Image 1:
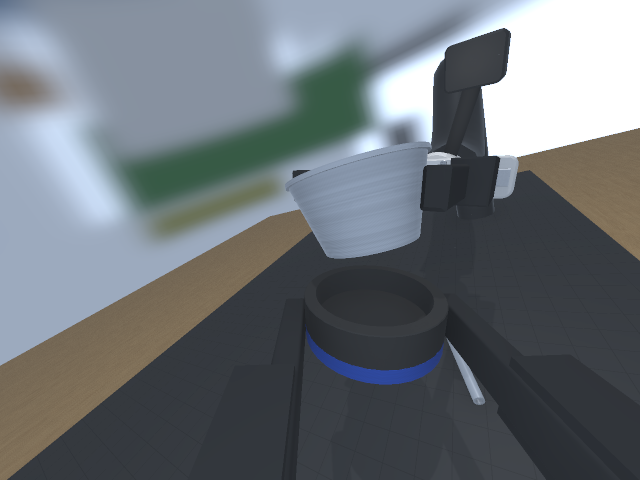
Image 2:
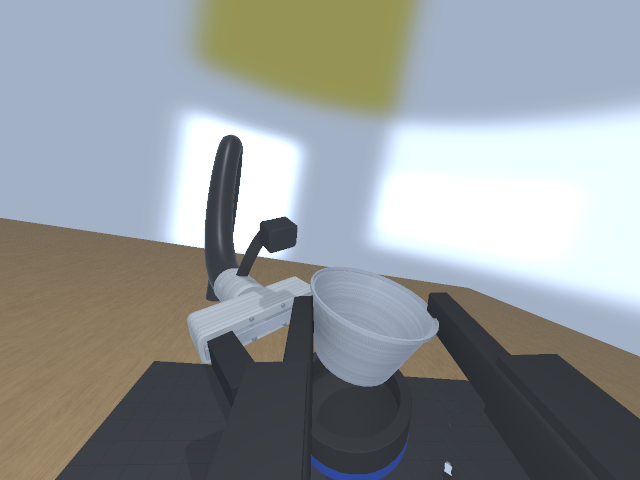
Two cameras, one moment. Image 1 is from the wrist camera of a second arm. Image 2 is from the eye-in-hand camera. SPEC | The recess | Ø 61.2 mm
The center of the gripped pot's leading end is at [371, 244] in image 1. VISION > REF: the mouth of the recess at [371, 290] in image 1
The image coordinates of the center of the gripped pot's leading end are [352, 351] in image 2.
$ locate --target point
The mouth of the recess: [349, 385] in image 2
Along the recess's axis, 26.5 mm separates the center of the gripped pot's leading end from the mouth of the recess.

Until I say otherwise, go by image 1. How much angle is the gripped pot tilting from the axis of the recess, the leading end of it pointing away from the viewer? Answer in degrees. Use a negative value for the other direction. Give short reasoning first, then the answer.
If it were straight, the gripped pot would be seen about 73° from end-on
It's seen about 79° from end-on
Its tail end leans 79 - 73 = 6° away from the viewer, so its leading end points toward the viewer
Answer: -6

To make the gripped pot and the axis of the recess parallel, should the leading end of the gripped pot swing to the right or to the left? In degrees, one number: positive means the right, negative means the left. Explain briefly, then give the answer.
Leading end at [371, 244]
30 mm back along its center line: [357, 186]
If it were straight, that would be at [372, 184]
The difference has a component of 15.3 px to the left
At about 2.08 px/mm, that's 15.3 / 2.08 = 7.4 mm
Its tail end leans asin(7.4 / 30) = 14° that way, so its leading end points to the right
Answer: -14
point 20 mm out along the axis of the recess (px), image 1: [373, 256]
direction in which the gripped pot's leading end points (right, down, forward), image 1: [0.25, 0.96, 0.12]
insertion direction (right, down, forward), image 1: [0.03, 0.96, 0.28]
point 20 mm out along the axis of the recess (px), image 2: [350, 359]
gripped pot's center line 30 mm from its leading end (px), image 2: [367, 308]
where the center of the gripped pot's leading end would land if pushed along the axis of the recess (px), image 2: [352, 385]
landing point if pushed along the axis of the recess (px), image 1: [369, 290]
